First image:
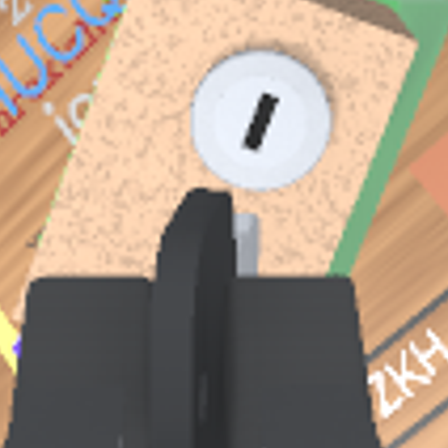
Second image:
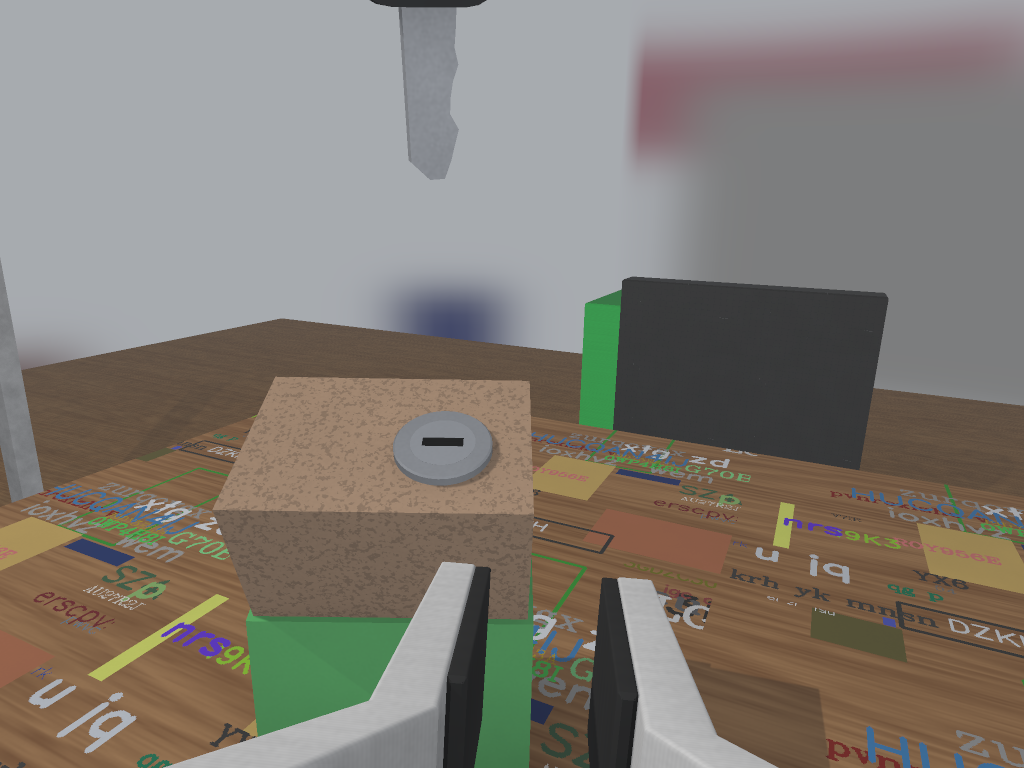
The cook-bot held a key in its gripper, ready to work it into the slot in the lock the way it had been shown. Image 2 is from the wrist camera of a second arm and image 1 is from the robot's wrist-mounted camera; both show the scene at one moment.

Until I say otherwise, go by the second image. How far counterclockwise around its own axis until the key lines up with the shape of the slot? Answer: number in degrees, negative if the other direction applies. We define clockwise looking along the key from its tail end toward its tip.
-21
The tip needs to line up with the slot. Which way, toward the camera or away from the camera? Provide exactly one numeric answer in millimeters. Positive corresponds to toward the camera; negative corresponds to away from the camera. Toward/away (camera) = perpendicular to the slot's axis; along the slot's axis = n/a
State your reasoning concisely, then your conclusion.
The second image: tip at (435, 177), slot at (442, 441)
The first image: tip at (250, 229), slot at (260, 122)
Let g be the gap along the axis, d the offset away from the second image's camera, and s the offset to the right in the second image
s ≈ 1.6 mm
In the second image it looks 45.2 mm out along the axis: 0.73 g + 0.68 d = 45.2
In the first image it looks -1.8 mm across the axis (right is positive): -0.95 d + 0.3 s = -1.8
Solving: g = 59.7 mm, d = 2.4 mm
Answer: 2.4
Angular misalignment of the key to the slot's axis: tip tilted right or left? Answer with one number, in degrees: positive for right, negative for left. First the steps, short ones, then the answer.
Tip at (435, 177)
20 mm back along its center line: (429, 47)
If it were straight, that would be at (429, 49)
The difference has a component of 1.0 px right
At about 6.5 px/mm, that's 1.0 / 6.5 = 0.2 mm
Its tail end leans asin(0.2 / 20) = 1° that way, so its tip points left
Answer: -1
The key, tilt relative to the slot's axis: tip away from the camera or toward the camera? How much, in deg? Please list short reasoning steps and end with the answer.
If it were straight, the key would be seen about 70° from end-on
It's seen about 77° from end-on
Its tail end leans 77 - 70 = 7° away from the camera, so its tip points toward the camera
Answer: 7 deg toward
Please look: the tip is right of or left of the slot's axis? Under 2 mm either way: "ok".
ok
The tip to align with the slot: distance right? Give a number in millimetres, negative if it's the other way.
-1.6
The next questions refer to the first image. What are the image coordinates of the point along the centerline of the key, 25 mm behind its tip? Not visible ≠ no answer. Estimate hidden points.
(219, 305)
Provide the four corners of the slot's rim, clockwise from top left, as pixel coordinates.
(262, 91), (279, 98), (258, 152), (241, 146)
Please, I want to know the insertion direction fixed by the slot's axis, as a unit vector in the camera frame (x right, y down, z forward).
[0.05, -0.14, 0.99]
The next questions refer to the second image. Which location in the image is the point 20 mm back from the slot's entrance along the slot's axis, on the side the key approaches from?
(438, 370)
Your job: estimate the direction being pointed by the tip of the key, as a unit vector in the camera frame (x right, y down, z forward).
[-0.01, 0.86, 0.51]
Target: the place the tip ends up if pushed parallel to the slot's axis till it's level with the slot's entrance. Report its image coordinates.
(449, 434)
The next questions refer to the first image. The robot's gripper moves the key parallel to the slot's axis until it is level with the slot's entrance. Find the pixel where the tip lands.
(247, 108)
